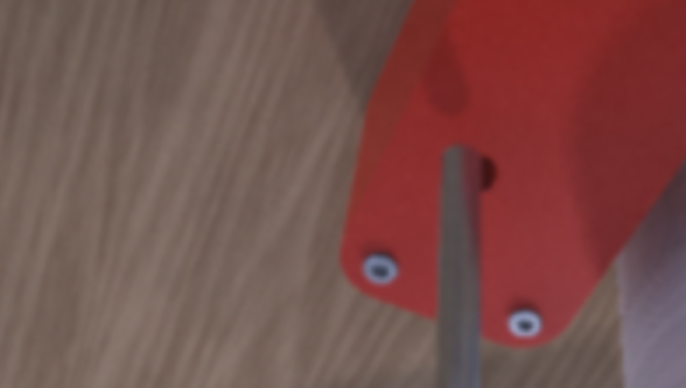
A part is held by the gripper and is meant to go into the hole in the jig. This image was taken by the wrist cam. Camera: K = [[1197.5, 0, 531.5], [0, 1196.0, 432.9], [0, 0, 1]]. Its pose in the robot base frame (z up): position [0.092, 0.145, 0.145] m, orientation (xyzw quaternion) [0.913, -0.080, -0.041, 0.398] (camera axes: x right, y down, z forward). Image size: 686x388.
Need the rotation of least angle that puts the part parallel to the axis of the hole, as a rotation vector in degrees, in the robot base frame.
[-18, 2, 0]

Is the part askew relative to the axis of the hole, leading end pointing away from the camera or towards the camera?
towards

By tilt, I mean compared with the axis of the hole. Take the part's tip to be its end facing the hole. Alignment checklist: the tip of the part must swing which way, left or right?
right

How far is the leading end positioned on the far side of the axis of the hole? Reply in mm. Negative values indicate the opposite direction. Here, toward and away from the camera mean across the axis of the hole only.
-4.9

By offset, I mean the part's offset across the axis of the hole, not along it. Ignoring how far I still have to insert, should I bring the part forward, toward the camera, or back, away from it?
I should bring it back.

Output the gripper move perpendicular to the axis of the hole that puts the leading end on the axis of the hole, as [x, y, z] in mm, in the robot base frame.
[0.1, -5.1, 0.0]

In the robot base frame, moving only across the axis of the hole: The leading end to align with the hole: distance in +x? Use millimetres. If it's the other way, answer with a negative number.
0.1

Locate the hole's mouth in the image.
[473, 174]

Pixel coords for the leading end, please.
[461, 153]

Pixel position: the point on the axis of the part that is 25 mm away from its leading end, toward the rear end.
[457, 355]

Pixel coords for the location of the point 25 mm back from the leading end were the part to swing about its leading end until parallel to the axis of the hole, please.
[448, 305]

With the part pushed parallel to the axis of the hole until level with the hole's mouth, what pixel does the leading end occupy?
[463, 136]
